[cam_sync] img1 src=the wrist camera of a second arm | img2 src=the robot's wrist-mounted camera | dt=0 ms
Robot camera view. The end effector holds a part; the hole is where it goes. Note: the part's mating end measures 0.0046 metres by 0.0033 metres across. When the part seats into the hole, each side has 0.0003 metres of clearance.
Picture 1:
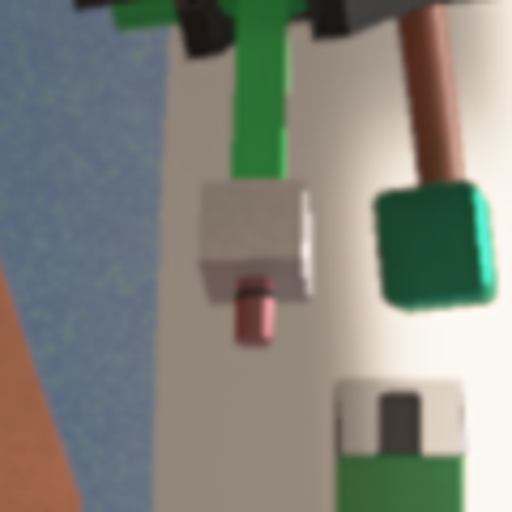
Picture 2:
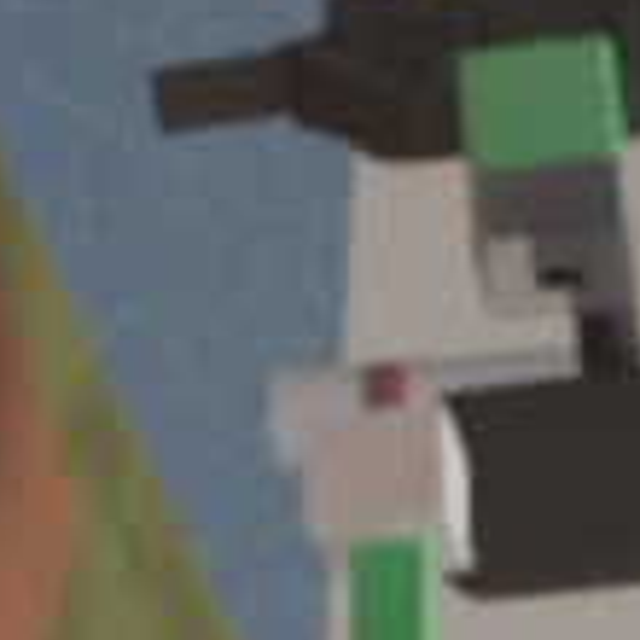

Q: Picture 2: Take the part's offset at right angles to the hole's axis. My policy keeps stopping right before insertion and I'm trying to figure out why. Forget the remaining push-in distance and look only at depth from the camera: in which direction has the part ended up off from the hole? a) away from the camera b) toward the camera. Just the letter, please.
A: a
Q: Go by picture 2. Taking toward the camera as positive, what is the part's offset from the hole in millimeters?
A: -4.8 mm
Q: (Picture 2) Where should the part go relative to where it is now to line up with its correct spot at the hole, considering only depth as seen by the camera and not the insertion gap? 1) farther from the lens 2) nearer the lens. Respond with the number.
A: 2
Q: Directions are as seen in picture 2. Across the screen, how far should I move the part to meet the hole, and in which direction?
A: 17.1 mm to the right
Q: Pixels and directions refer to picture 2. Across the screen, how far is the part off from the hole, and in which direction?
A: 17.1 mm to the left
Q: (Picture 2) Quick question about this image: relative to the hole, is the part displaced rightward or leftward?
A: It's displaced leftward.
